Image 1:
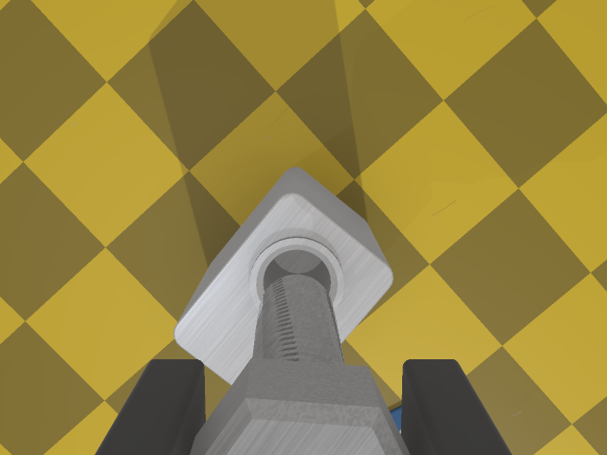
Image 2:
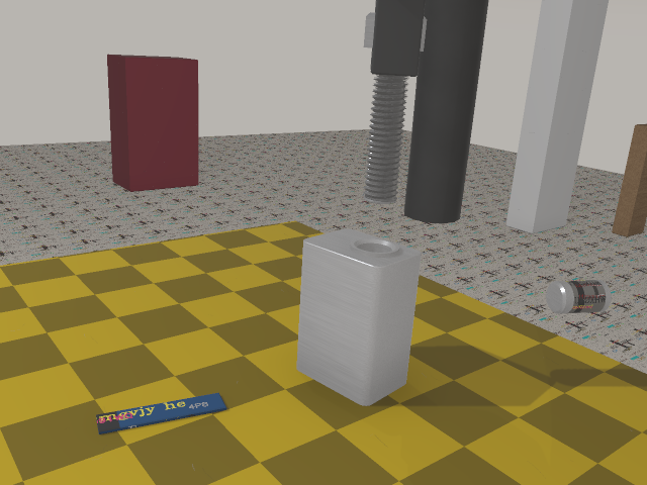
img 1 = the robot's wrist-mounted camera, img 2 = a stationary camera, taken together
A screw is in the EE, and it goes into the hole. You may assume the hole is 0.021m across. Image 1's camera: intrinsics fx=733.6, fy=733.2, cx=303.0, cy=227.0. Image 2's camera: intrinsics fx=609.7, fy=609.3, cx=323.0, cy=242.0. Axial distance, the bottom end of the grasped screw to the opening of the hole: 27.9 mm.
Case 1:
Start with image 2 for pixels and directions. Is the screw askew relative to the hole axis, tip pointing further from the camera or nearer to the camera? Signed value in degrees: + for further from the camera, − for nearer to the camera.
1
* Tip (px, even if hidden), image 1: [296, 308]
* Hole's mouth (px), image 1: [296, 284]
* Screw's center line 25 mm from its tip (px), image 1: [297, 338]
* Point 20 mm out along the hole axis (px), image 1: [296, 302]
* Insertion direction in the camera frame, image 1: [0.00, -0.17, 0.99]
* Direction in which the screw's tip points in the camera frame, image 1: [-0.02, -0.17, 0.99]
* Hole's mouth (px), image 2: [374, 245]
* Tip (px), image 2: [379, 199]
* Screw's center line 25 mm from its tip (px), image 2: [383, 157]
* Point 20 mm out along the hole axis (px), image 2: [377, 213]
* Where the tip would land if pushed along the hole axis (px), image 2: [375, 245]
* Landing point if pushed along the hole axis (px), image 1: [297, 283]
